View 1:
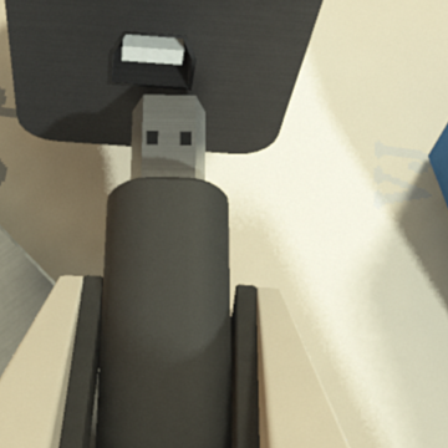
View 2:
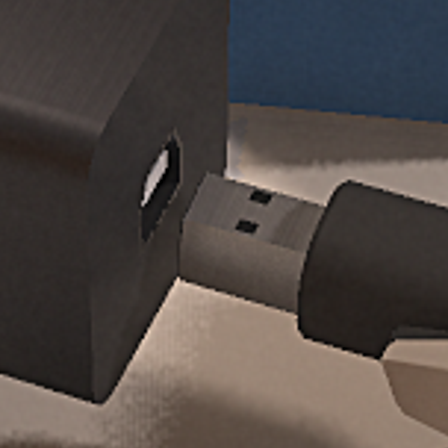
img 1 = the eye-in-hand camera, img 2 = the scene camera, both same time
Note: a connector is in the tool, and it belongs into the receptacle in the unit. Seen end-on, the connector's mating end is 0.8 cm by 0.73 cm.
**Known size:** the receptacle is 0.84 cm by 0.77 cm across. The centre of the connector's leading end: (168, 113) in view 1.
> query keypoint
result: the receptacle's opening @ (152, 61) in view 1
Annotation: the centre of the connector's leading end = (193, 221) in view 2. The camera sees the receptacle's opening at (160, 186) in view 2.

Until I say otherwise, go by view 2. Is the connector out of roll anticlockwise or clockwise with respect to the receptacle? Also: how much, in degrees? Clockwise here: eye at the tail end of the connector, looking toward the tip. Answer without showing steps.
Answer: 3° anticlockwise
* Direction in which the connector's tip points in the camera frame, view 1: [0.04, -0.91, 0.41]
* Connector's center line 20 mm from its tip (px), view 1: (166, 275)

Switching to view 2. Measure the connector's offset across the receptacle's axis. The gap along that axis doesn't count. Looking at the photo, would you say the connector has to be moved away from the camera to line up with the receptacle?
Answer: No

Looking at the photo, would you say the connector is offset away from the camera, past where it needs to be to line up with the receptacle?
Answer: Yes
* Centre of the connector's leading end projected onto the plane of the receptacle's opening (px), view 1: (169, 98)
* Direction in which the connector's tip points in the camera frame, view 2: [-0.91, -0.31, 0.27]

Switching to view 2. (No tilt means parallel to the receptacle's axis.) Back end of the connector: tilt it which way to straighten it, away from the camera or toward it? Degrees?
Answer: Toward the camera, 2°

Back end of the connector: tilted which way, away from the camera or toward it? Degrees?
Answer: Away from the camera, 2°
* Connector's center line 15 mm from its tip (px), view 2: (352, 267)
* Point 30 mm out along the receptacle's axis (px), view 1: (136, 317)
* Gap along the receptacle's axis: 2.1 mm

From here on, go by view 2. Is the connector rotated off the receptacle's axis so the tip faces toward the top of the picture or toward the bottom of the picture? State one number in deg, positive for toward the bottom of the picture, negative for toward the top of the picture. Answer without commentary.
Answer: 0
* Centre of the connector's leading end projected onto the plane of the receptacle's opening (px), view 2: (171, 214)

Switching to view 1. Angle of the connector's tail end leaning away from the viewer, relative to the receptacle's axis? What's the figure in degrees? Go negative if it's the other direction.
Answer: 1

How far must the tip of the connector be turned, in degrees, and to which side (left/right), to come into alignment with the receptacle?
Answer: 2 degrees, right
